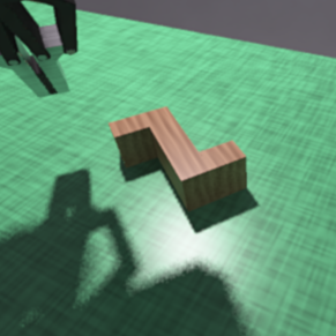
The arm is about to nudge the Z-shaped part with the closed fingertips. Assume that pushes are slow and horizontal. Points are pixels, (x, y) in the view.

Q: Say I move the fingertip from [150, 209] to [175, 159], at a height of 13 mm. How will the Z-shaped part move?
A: It slides, and turns counterclockwise by about 20° (seen from above).
